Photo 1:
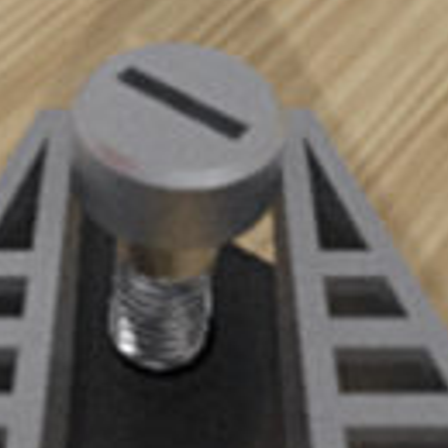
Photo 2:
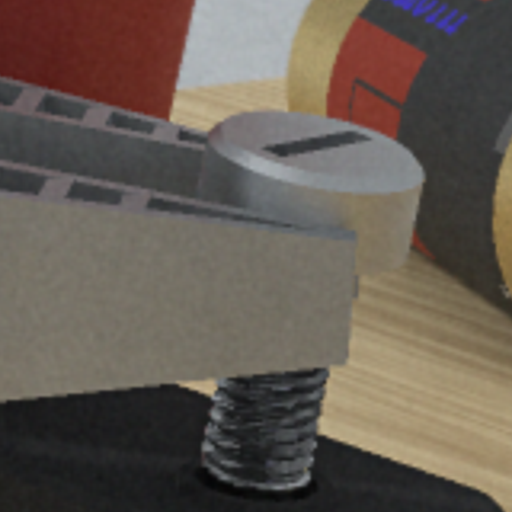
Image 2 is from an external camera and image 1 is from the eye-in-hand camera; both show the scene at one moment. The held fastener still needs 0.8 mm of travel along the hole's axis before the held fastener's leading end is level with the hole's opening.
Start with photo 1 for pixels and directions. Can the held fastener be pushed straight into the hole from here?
No. Tilt the held fastener's top 4 degrees left and 5 degrees towards the camera, pivoting on its tip. Move the held fastener 1 mm right. Then guide it straight in.
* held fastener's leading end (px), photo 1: (157, 330)
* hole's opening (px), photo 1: (164, 331)
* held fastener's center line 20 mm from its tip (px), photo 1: (169, 217)
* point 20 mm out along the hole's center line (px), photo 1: (163, 230)
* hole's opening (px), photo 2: (256, 480)
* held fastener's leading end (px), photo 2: (253, 470)
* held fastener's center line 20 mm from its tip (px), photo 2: (287, 297)
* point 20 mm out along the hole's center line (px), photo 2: (274, 300)
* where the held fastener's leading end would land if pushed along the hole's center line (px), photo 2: (253, 477)
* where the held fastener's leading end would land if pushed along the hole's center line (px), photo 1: (157, 333)
